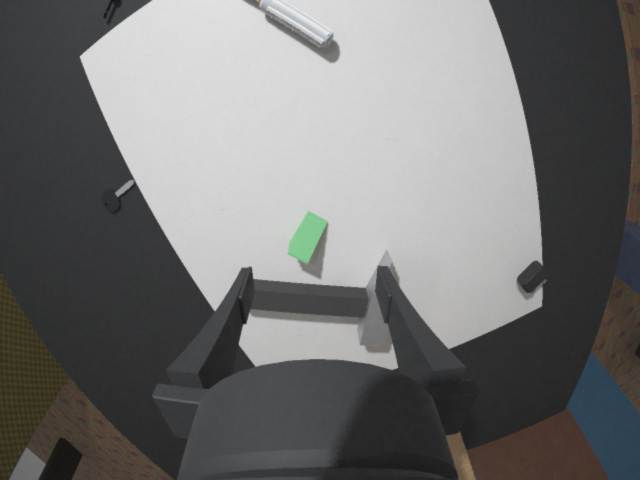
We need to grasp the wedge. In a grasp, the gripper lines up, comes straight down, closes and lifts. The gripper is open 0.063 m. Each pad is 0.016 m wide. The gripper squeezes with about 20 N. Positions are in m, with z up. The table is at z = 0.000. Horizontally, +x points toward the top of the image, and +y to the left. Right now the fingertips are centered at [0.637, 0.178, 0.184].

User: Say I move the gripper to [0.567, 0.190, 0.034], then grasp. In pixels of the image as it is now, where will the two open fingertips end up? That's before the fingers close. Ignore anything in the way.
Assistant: [272, 261] and [333, 260]

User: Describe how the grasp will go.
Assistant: The fingers miss it, and close on air.
